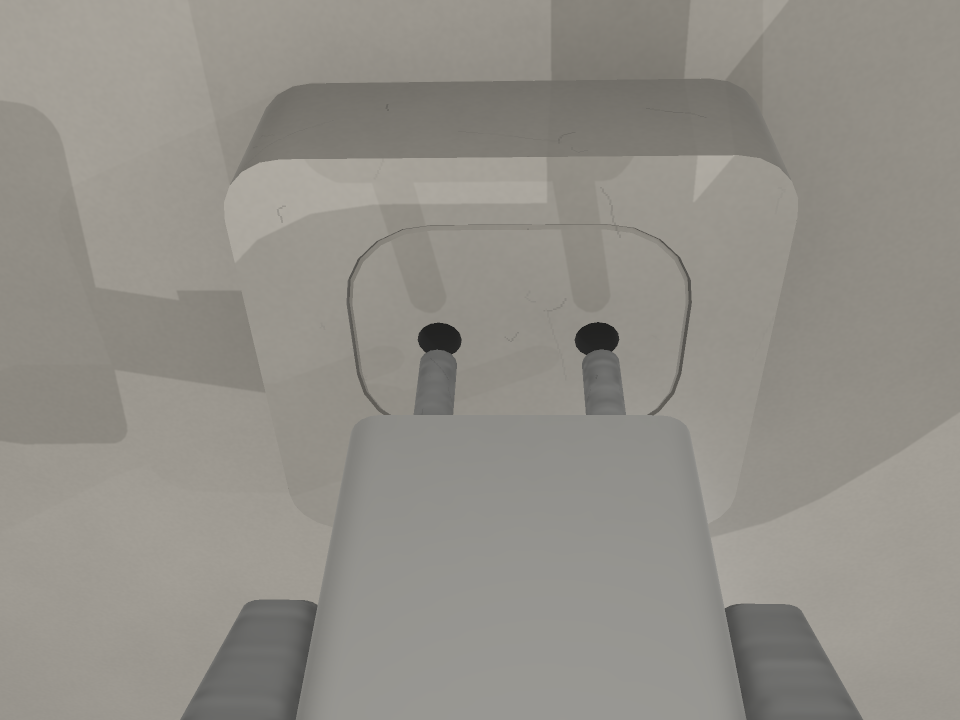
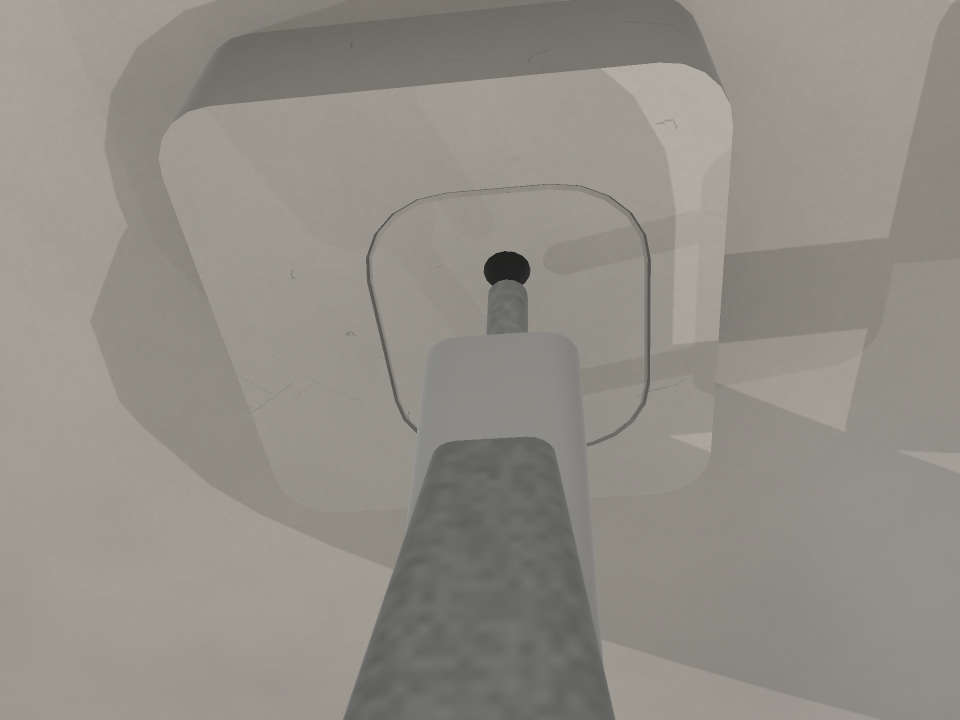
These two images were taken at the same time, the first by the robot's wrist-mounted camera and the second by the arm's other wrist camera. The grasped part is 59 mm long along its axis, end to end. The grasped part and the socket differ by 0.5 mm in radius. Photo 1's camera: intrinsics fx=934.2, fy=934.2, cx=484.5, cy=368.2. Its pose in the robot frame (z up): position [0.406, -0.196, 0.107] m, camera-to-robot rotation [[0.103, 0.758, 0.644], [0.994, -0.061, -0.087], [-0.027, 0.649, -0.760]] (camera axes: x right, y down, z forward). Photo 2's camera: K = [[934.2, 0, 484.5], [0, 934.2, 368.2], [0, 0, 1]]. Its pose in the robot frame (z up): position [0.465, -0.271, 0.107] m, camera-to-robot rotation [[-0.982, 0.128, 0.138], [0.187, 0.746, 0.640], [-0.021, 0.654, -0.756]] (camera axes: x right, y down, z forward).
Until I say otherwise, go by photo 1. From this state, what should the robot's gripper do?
It's lined up and straight, so slide it straight in.
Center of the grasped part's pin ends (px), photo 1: (519, 361)
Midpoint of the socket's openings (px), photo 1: (518, 339)
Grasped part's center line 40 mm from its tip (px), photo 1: (519, 665)
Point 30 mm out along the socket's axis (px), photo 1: (518, 534)
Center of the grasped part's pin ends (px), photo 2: (515, 358)
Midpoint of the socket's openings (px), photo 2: (514, 335)
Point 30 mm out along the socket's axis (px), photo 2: (515, 531)
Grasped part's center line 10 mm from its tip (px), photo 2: (515, 417)
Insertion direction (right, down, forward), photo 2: [0.02, -0.65, 0.76]
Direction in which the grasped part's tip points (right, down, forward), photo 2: [0.03, -0.65, 0.76]
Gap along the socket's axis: 4.1 mm
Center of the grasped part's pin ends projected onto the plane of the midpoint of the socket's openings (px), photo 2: (515, 336)
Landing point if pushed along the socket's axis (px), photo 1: (519, 339)
